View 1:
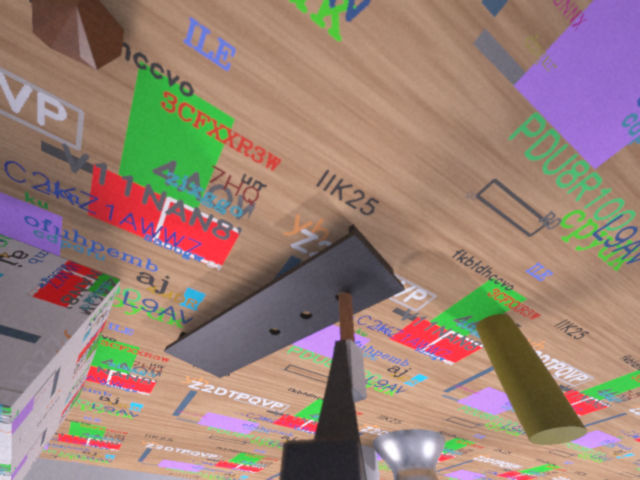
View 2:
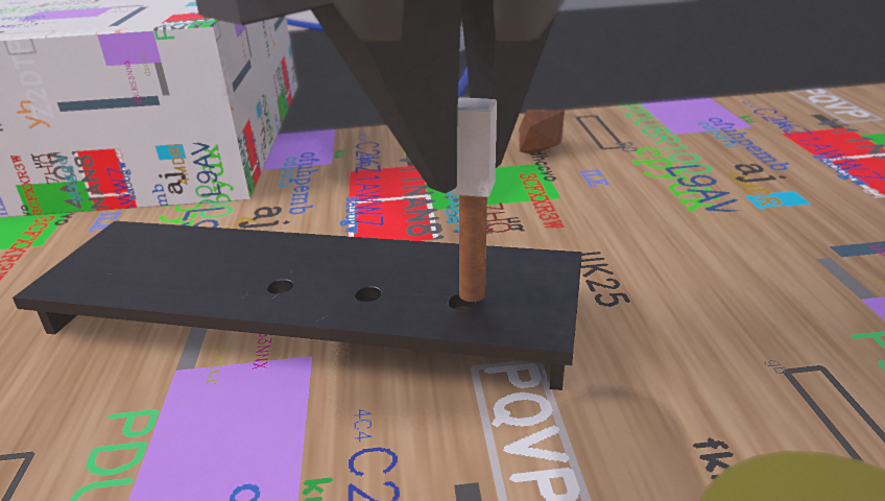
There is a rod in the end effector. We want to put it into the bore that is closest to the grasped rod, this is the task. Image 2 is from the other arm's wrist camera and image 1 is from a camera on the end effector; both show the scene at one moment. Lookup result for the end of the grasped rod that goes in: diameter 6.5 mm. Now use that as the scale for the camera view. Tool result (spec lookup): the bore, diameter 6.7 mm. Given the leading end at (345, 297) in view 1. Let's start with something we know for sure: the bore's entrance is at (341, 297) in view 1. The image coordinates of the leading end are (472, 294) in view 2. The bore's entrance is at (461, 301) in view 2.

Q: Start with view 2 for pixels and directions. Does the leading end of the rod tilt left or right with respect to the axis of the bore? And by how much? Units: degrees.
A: 2° left
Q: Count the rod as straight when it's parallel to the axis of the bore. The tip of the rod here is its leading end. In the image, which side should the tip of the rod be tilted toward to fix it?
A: Right
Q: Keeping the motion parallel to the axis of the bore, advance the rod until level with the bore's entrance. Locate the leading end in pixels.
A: (472, 301)
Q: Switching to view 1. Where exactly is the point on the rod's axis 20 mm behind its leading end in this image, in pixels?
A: (346, 330)
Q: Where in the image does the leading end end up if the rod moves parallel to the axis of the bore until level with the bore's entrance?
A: (345, 294)
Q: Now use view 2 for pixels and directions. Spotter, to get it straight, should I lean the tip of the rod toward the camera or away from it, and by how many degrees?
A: Away from the camera, 3°
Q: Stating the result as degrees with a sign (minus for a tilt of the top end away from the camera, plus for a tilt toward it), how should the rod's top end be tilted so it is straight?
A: +3°
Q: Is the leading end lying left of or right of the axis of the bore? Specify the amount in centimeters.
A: 0.27 cm right
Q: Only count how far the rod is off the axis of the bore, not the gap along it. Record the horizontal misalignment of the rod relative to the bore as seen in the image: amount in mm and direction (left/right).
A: 2.7 mm right
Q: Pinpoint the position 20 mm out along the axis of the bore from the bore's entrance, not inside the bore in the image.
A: (458, 231)
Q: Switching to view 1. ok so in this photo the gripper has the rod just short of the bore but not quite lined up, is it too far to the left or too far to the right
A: too far to the right
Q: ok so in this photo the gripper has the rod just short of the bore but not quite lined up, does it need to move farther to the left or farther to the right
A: farther to the left
